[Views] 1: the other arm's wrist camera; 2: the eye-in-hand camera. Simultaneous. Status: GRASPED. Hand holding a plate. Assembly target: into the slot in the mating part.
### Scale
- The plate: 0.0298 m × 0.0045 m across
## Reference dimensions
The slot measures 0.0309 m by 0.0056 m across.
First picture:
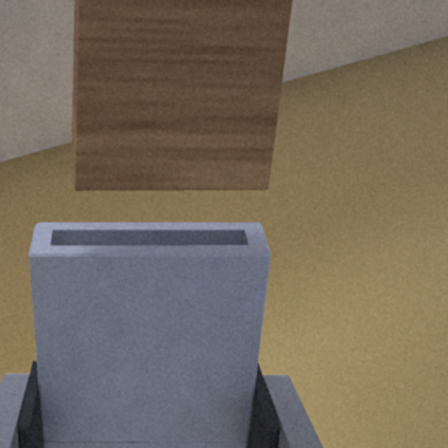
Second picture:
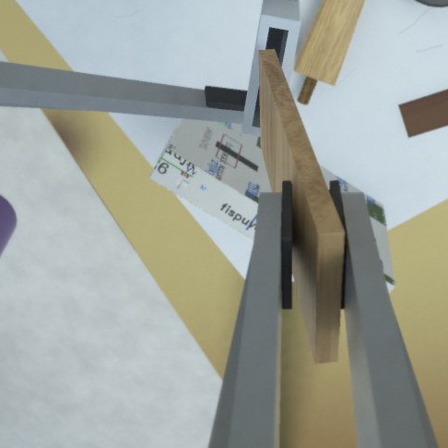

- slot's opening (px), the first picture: (148, 237)
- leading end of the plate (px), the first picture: (170, 187)
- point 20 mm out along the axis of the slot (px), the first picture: (151, 109)
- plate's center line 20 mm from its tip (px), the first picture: (180, 45)
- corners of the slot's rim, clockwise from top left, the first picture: (52, 229), (244, 229), (249, 245), (49, 245)
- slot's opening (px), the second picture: (269, 80)
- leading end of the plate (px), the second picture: (267, 99)
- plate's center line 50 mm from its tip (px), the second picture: (294, 187)
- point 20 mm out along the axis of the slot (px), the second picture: (267, 103)
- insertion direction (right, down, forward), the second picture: [0.05, -0.46, 0.89]
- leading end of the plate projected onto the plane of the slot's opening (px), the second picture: (268, 89)
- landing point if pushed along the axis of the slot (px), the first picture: (168, 237)
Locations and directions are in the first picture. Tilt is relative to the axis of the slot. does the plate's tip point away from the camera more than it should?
no
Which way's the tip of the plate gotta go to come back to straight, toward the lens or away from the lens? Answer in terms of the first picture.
Away
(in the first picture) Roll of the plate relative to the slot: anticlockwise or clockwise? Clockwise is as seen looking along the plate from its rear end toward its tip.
anticlockwise
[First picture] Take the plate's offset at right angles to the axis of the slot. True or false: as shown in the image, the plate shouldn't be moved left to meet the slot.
False
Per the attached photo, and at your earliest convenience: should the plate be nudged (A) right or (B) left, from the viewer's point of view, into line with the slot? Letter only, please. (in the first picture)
B
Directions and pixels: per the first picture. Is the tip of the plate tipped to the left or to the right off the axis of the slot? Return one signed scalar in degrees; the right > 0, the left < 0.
-2
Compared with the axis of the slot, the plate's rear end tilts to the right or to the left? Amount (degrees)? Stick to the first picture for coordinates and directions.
right, 2°
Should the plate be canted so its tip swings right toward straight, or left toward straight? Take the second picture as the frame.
Right
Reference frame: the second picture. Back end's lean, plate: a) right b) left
a
